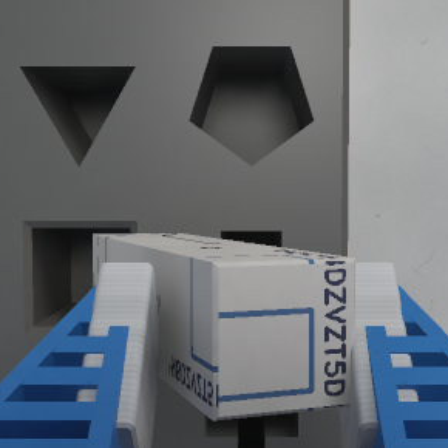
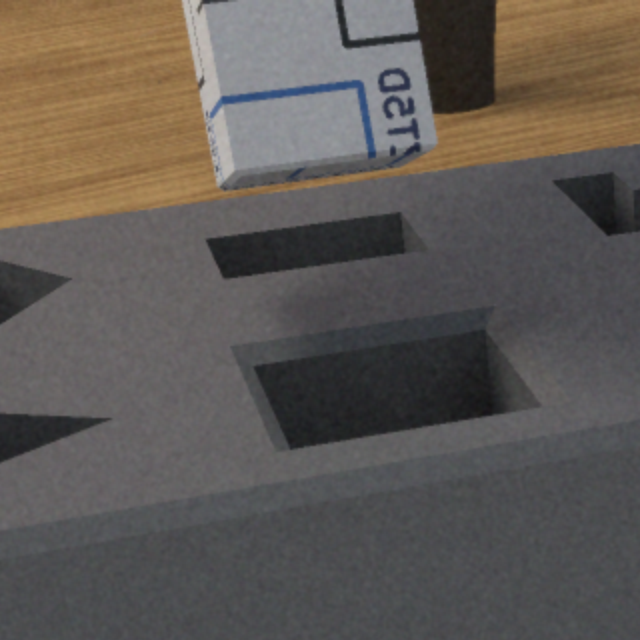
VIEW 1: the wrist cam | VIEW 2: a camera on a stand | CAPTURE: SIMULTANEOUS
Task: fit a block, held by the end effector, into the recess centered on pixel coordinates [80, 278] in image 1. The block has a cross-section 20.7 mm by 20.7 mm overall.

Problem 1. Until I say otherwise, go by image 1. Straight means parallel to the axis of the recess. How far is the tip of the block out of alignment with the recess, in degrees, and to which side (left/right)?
21 degrees, left
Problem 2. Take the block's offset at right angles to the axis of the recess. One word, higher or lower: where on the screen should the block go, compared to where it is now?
lower
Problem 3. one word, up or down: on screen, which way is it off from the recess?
up
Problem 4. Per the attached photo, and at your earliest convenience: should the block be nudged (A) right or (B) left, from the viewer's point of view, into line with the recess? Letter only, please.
B
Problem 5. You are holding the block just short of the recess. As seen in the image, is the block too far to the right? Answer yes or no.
Yes
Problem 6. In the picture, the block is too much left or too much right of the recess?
Too much right
